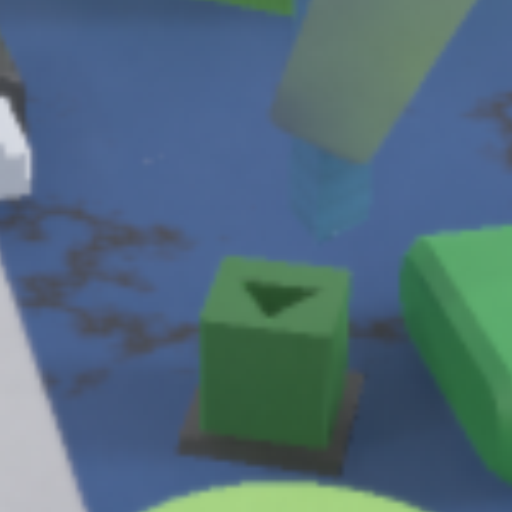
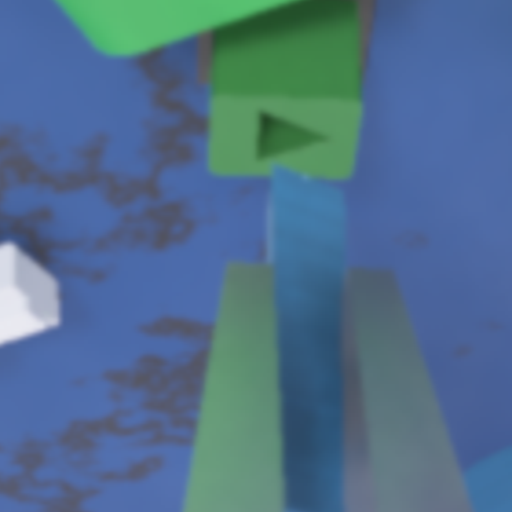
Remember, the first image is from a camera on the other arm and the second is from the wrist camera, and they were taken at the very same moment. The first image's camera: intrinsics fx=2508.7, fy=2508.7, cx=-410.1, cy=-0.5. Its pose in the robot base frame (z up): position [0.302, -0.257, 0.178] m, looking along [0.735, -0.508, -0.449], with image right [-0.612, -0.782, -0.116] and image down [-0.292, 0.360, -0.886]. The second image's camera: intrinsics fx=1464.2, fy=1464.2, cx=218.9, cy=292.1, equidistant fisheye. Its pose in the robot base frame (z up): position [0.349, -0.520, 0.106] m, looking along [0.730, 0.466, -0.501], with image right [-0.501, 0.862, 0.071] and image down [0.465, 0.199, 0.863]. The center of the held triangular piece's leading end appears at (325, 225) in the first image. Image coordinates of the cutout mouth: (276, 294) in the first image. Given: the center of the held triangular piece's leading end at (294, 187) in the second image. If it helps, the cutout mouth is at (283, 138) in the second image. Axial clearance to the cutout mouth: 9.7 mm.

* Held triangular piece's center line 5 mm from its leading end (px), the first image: (326, 183)
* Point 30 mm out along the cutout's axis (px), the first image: (282, 45)
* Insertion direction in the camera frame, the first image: [0.08, 0.93, 0.37]
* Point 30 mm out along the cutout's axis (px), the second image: (282, 393)
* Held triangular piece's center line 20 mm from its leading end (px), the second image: (294, 367)
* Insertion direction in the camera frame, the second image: [0.03, -0.86, 0.50]
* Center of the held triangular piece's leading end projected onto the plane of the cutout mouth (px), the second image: (294, 109)
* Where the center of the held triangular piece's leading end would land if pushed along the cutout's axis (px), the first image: (322, 304)
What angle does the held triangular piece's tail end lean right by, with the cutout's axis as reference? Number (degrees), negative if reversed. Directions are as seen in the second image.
0
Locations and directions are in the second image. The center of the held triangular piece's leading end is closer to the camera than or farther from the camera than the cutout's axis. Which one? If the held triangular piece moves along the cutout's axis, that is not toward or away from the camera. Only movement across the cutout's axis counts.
Closer
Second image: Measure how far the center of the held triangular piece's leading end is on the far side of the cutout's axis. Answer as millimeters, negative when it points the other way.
-5.1
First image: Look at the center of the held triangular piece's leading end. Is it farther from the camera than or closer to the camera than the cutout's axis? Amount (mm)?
1.6 mm closer
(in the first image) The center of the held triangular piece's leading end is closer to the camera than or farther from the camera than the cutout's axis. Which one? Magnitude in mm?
1.6 mm closer
